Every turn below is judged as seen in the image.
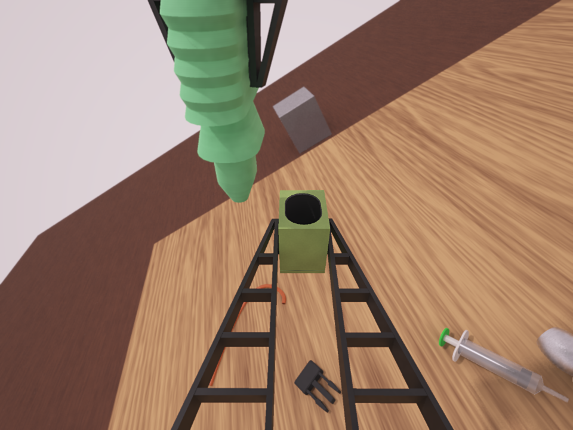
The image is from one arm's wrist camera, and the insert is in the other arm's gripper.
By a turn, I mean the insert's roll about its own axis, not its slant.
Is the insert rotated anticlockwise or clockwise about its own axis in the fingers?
Anticlockwise

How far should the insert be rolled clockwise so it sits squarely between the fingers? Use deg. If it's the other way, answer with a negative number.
+9.2
